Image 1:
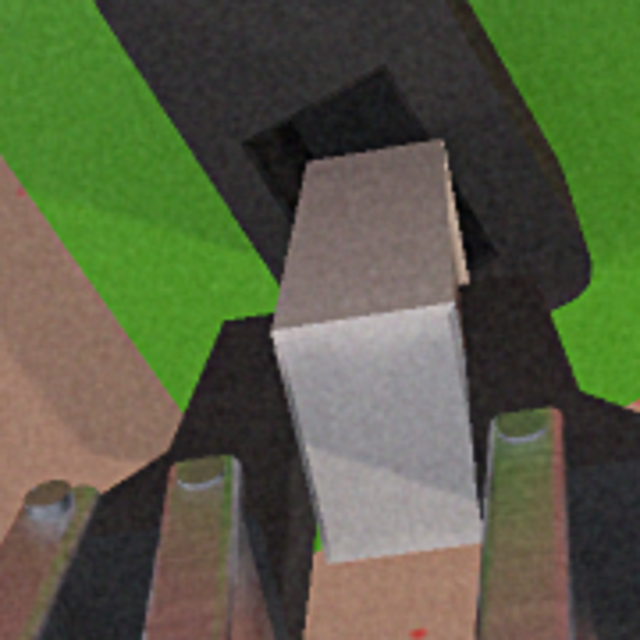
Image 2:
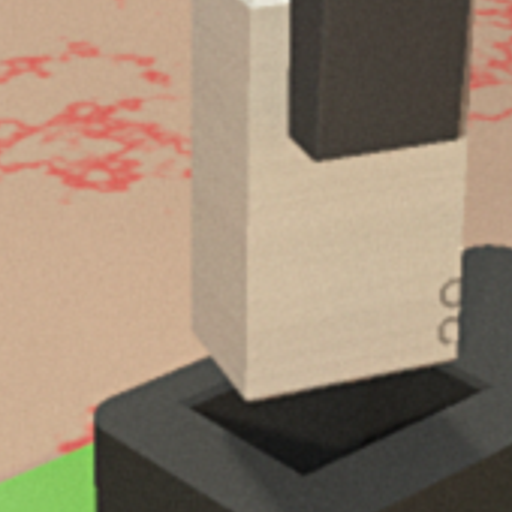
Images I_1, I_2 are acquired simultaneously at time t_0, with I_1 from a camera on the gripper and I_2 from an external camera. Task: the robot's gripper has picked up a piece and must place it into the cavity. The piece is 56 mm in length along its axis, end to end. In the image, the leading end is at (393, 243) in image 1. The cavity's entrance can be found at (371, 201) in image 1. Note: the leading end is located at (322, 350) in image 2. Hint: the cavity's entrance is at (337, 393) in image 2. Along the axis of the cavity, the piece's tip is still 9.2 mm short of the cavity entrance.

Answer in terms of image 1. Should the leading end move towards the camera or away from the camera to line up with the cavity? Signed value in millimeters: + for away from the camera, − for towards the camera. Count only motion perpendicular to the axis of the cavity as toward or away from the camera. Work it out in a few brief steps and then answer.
Image 1: leading end at (393, 243), cavity at (371, 201)
Image 2: leading end at (322, 350), cavity at (337, 393)
Let g be the gap along the axis, d the offset away from image 1's camera, and s the offset to the right in image 1
s ≈ 3.8 mm
In image 1 it looks 6.0 mm out along the axis: 0.36 g + 0.93 d - 0.02 s = 6.0
In image 2 it looks 5.8 mm out along the axis: 0.87 g - 0.1 d - 0.49 s = 5.8
Solving: g = 9.2 mm, d = 3.0 mm
=> -3.0

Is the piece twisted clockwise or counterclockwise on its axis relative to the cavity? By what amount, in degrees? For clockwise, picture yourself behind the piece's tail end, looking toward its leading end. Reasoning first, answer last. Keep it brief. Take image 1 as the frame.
Across its leading end, its midline runs from (334, 252) to (453, 233)
Matched to the cavity, that would run from (341, 270) to (447, 215)
So it's rolled about 19° clockwise
=> 19° clockwise

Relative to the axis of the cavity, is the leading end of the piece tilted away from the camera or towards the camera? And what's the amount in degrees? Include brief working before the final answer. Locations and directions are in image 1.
If it were straight, the piece would be seen about 23° from end-on
It's seen about 23° from end-on
Its tail end leans 23 - 23 = 0°
=> 0°
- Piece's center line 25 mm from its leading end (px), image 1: (391, 317)
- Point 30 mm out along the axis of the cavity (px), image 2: (343, 199)
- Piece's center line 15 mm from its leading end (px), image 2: (325, 251)
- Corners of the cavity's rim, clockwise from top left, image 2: (187, 402), (367, 324), (484, 385), (304, 471)
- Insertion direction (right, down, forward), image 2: [-0.04, 0.91, 0.41]
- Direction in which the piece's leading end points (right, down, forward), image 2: [-0.04, 0.91, 0.41]
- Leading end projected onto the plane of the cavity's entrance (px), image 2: (321, 409)
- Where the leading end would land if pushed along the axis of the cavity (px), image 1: (394, 219)
